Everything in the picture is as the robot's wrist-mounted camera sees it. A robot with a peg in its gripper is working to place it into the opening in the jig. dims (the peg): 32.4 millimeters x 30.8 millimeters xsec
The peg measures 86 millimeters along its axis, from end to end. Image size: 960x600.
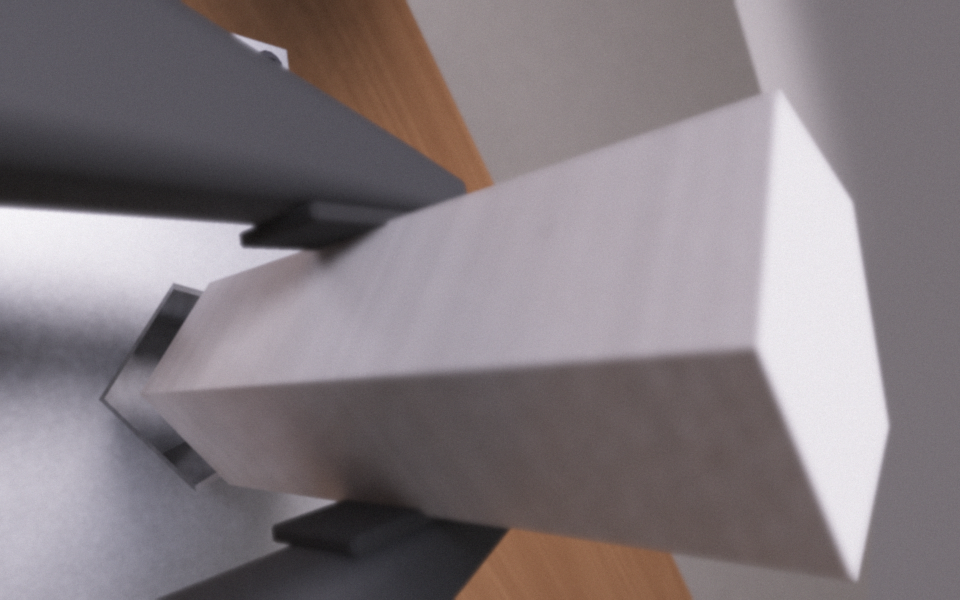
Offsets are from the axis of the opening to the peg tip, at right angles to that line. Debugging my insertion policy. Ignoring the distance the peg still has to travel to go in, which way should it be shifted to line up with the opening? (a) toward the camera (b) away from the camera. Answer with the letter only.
b

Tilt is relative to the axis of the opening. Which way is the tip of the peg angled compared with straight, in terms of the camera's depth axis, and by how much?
Away from the camera, 2°
